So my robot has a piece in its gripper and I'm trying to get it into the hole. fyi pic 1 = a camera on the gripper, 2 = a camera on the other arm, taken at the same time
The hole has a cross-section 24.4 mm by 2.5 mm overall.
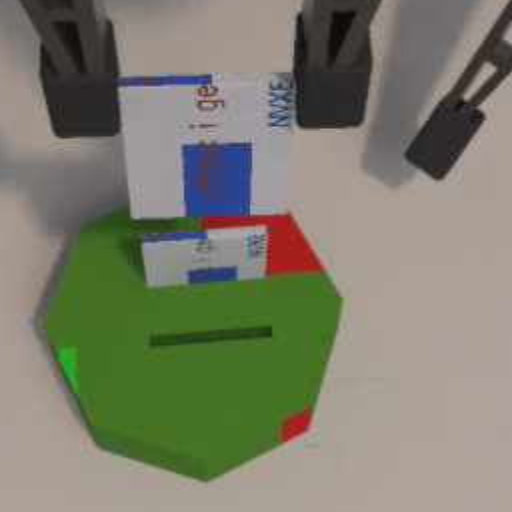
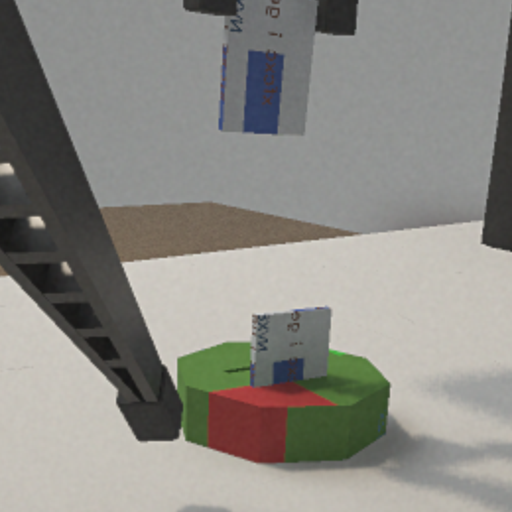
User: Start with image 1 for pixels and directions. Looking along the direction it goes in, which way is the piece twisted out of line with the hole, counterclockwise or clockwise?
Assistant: It's twisted 3° clockwise out of line.
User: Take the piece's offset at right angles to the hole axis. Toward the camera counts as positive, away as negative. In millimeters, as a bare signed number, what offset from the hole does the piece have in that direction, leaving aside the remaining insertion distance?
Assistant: 4.2
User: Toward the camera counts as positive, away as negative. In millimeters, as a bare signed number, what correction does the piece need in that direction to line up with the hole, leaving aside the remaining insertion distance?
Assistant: -4.2
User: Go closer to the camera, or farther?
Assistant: Farther.
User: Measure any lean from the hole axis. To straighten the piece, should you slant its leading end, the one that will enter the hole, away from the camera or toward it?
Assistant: away
